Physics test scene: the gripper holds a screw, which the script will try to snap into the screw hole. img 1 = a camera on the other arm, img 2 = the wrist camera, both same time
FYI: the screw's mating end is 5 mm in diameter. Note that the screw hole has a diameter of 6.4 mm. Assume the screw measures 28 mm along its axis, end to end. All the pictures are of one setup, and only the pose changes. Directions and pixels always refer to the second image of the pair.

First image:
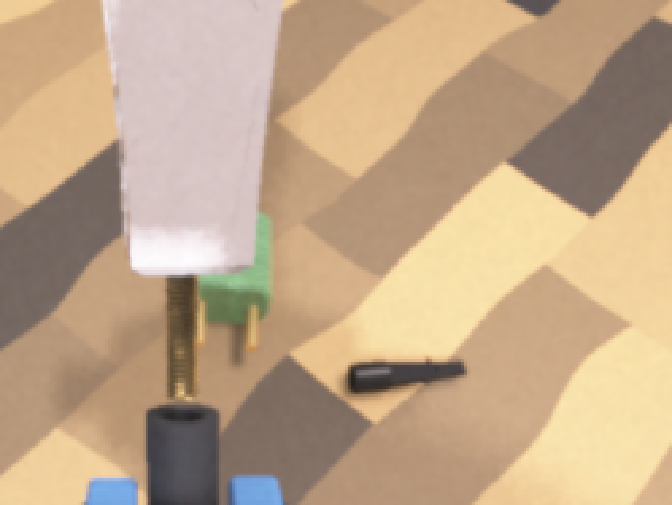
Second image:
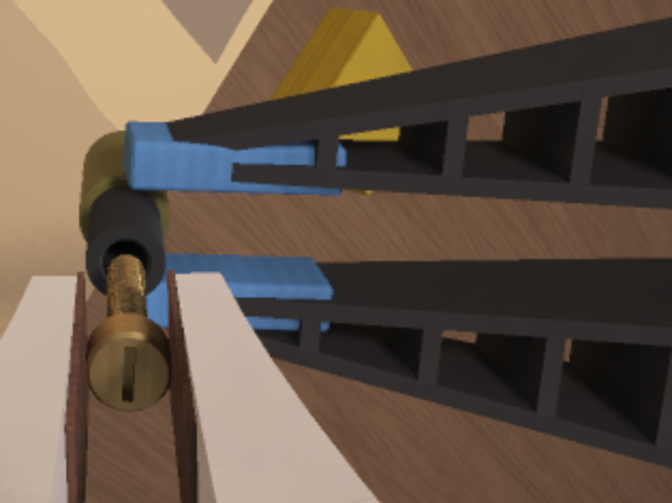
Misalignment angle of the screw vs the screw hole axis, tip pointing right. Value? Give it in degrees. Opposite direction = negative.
0
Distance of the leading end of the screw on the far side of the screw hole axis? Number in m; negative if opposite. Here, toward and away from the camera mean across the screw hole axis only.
0.000
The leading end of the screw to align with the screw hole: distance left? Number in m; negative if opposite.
0.000
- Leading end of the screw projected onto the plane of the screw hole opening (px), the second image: (125, 263)
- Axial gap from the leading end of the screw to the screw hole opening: 0.003 m

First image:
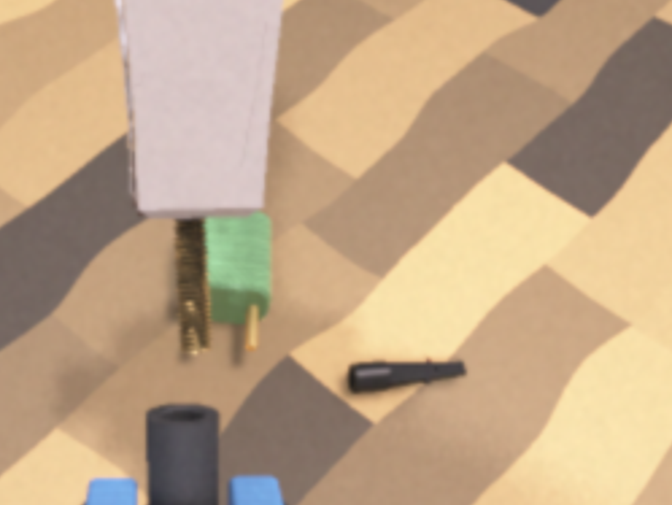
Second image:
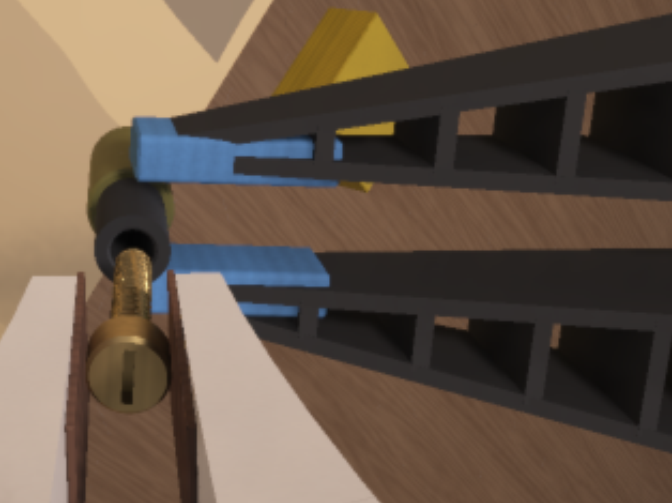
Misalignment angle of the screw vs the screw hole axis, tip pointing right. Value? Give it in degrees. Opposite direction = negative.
2
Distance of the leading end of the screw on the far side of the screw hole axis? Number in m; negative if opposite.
-0.002
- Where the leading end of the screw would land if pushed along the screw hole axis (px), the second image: (131, 238)
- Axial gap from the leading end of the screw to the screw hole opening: 0.010 m

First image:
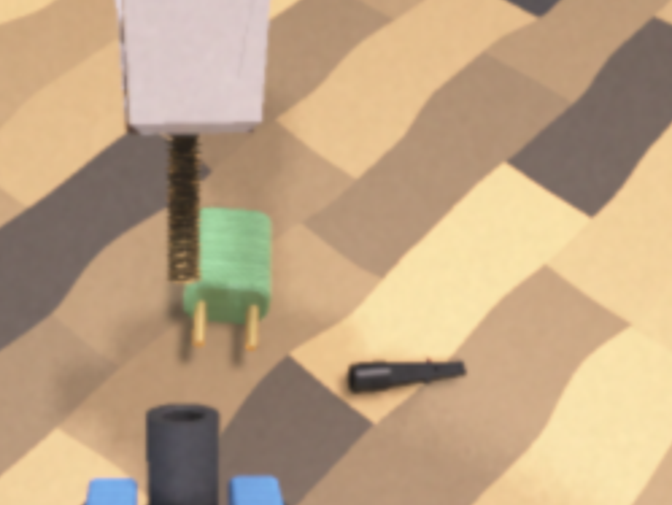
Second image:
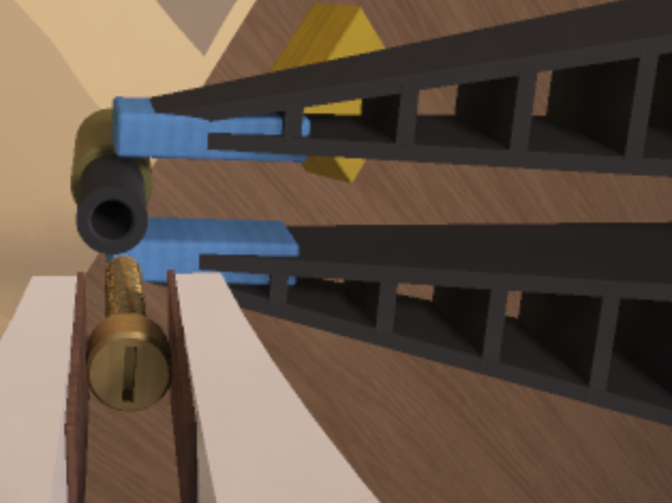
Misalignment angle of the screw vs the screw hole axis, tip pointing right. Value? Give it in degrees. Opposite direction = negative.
-1
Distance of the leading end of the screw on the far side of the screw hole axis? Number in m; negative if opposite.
0.000
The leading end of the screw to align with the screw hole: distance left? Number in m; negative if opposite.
0.001
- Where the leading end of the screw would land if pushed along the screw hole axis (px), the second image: (121, 219)
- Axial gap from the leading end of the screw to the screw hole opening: 0.020 m

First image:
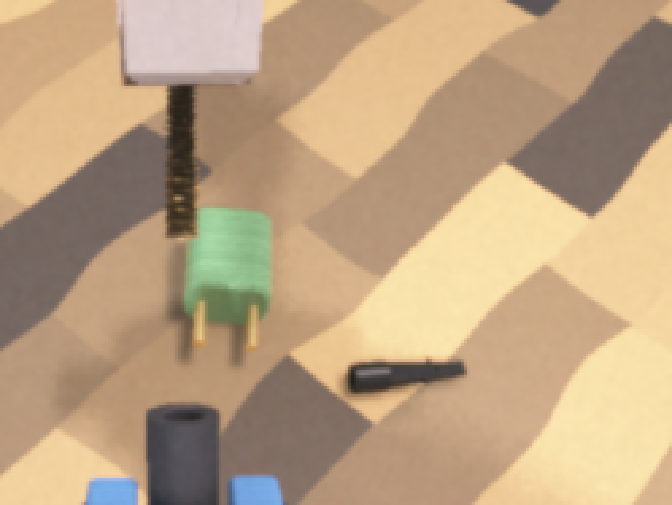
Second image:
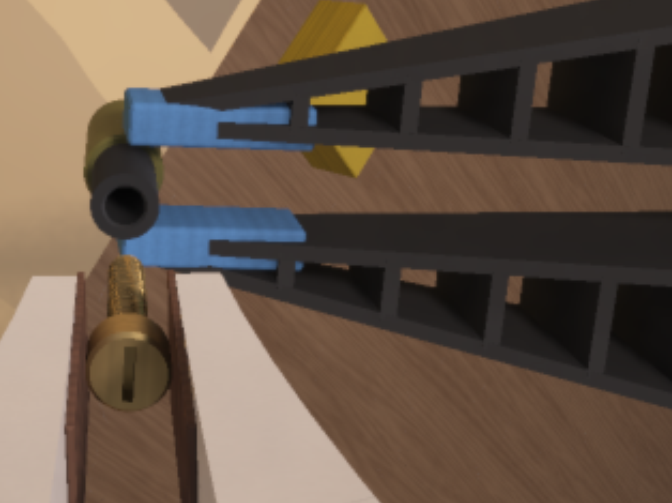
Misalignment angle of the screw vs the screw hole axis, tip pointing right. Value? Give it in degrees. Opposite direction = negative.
0
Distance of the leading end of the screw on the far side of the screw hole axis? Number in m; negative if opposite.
0.000
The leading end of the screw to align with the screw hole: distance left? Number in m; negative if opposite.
0.000
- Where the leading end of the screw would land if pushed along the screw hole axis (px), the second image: (124, 206)
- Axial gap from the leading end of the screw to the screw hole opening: 0.025 m
